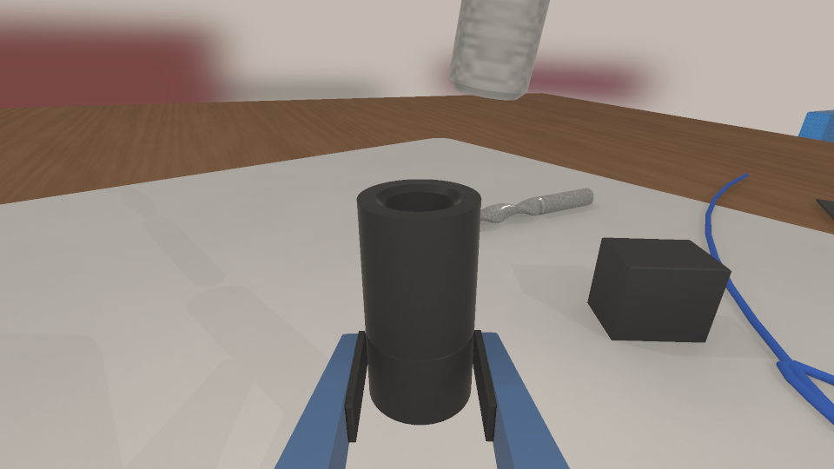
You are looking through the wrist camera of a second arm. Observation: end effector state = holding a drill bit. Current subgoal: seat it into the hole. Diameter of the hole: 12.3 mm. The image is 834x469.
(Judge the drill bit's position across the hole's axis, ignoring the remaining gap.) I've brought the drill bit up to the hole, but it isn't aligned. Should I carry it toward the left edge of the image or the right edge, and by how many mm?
The left edge, 10 mm

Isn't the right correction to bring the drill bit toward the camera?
No

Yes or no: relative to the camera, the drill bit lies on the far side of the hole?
No

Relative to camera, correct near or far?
Far

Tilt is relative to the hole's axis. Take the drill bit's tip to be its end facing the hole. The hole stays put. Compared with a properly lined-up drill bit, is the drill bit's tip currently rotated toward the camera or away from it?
The tip is rotated 3° away from the camera.

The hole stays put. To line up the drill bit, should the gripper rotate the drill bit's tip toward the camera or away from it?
Rotate the tip 3° toward the camera.

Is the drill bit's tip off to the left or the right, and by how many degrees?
The left, 9°

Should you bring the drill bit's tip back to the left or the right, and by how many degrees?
The right, 9°
